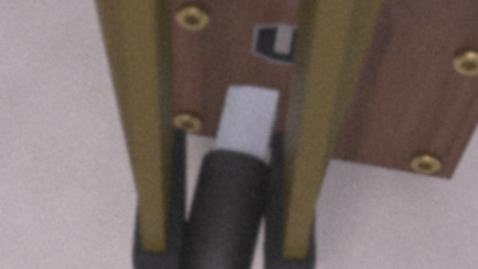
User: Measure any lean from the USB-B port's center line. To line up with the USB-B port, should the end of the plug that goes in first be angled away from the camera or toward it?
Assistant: away
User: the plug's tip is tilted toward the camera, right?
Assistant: yes
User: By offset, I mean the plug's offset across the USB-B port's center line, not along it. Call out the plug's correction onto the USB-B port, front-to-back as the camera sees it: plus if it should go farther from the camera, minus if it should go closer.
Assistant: -1.2 mm
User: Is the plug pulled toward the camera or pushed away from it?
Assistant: pushed
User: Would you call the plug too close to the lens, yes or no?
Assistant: No
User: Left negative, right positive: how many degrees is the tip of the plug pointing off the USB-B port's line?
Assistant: 2°
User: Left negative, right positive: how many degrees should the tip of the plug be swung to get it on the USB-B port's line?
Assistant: -2°
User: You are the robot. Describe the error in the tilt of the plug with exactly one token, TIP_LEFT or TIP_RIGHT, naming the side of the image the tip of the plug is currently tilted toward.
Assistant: TIP_RIGHT
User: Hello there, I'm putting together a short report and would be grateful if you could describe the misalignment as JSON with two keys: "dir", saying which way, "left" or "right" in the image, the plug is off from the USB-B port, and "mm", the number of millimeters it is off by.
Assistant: {"dir": "left", "mm": 2.7}
